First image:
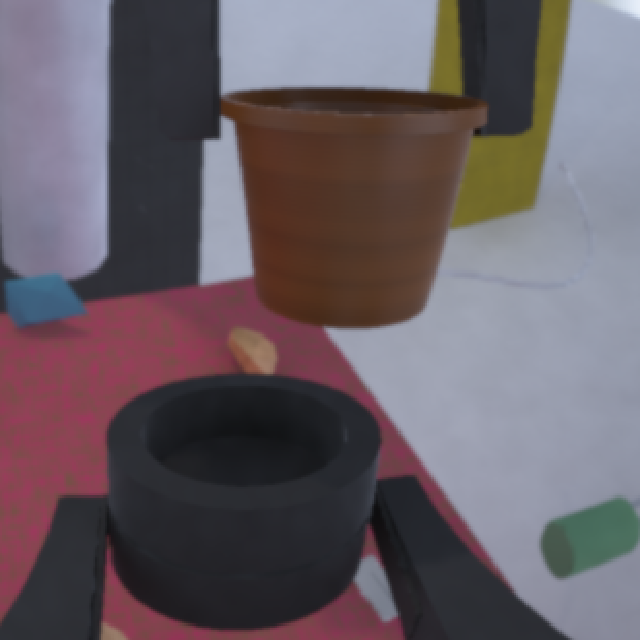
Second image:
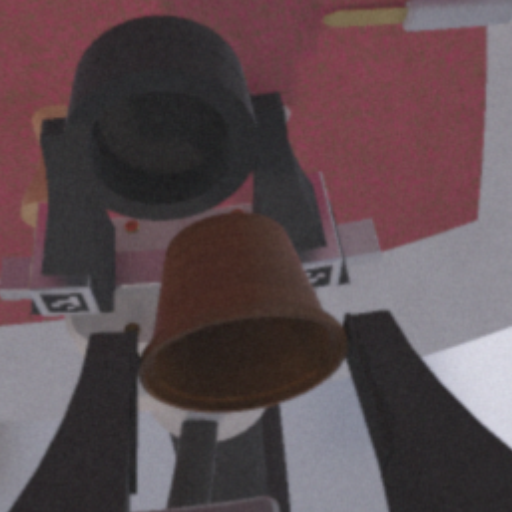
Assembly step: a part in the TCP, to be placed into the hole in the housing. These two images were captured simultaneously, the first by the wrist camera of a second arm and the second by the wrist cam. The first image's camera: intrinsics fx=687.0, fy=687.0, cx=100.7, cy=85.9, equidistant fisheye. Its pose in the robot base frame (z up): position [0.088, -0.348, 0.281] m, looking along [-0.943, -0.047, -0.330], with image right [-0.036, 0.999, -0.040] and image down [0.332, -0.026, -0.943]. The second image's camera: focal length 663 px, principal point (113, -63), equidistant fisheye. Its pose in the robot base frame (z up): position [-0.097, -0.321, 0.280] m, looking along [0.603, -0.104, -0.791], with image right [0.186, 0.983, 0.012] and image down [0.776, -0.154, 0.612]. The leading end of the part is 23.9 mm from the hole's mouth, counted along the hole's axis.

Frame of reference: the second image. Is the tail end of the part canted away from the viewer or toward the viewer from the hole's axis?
Away
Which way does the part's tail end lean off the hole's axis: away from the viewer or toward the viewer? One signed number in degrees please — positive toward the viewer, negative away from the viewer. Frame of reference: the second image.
-3
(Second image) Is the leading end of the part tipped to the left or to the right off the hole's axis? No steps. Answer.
Left
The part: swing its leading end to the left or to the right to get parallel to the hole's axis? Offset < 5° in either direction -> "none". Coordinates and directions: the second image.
none
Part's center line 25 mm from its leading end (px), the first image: (354, 101)
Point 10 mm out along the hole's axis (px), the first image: (247, 371)
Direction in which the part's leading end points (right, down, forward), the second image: [0.01, -0.39, 0.92]
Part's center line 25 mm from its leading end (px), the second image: (244, 367)
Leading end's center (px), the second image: (227, 253)
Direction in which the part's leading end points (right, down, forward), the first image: [0.01, 1.00, 0.09]
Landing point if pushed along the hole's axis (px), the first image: (329, 448)
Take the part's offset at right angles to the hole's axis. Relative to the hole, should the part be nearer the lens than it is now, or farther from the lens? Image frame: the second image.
Nearer
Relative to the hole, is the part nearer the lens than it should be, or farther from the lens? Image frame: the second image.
Farther
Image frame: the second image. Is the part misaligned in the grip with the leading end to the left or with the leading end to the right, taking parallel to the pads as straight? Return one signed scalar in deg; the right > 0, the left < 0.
-1
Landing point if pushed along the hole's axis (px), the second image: (217, 171)
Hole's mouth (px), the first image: (244, 429)
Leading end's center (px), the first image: (341, 292)
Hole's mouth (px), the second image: (160, 151)
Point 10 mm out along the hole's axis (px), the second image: (161, 183)
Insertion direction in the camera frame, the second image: [0.05, -0.35, 0.94]
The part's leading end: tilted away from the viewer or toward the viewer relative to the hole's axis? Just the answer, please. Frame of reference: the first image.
Away
